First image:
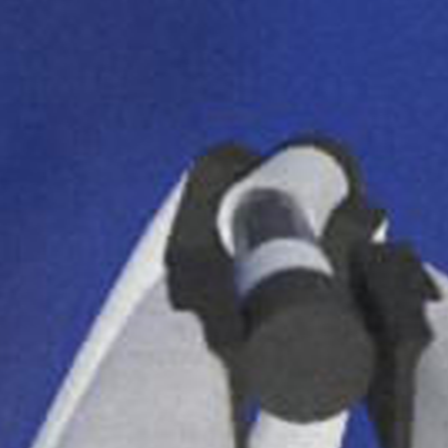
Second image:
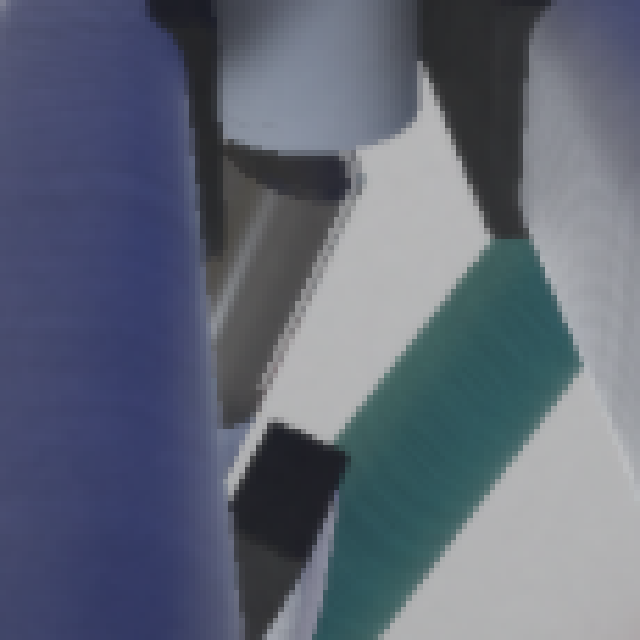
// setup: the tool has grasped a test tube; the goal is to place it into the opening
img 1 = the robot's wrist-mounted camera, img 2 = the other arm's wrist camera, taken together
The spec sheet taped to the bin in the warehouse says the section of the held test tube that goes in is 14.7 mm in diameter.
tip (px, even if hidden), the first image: (269, 226)
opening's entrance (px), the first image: (266, 225)
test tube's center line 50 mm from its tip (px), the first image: (300, 334)
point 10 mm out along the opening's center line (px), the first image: (250, 240)
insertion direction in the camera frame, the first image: [0.30, -0.31, 0.90]
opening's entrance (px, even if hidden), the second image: (312, 107)
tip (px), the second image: (294, 147)
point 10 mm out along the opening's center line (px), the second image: (314, 203)
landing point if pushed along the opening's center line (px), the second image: (293, 98)
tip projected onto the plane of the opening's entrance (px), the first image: (277, 219)
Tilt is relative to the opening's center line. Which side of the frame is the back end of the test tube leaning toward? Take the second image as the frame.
Left
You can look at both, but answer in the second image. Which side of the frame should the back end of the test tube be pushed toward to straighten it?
Right
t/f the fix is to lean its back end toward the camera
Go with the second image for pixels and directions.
true
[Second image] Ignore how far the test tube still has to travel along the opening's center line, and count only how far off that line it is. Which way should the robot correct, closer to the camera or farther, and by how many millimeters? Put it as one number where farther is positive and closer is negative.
-2 mm
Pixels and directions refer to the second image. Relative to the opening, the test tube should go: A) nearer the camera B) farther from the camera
A
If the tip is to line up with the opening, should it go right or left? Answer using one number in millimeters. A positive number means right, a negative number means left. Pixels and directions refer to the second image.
2
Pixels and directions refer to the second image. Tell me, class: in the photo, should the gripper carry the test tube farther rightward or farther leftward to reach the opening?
It should carry it farther rightward.
